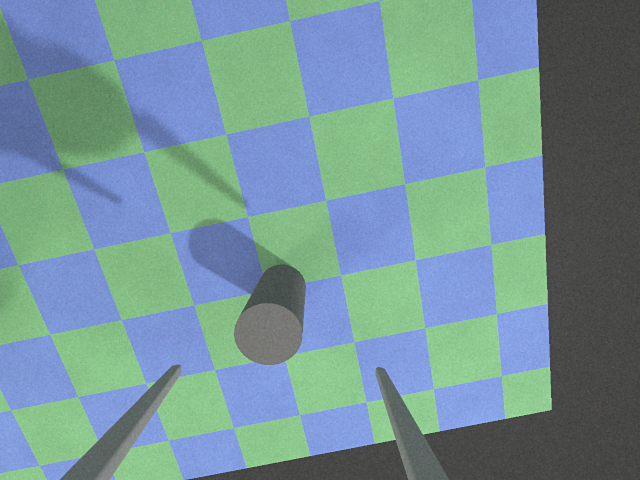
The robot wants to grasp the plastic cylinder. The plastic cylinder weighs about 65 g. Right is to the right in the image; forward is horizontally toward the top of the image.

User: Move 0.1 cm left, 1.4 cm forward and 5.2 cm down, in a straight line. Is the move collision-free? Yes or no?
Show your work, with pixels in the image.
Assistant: Path of the gripper's tip: (279, 370) to (287, 287)
Height above the table: 10.8 cm to 5.6 cm
Nothing is in the way.
Answer: Yes

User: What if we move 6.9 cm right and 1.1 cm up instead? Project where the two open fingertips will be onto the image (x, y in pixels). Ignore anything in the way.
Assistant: (363, 385) and (570, 387)

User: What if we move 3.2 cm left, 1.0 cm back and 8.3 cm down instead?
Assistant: (191, 302) and (302, 304)

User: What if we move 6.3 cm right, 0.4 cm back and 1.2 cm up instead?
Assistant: (345, 397) and (553, 399)

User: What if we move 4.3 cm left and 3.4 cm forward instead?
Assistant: (50, 286) and (262, 291)

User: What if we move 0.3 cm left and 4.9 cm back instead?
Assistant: (186, 469) and (364, 470)
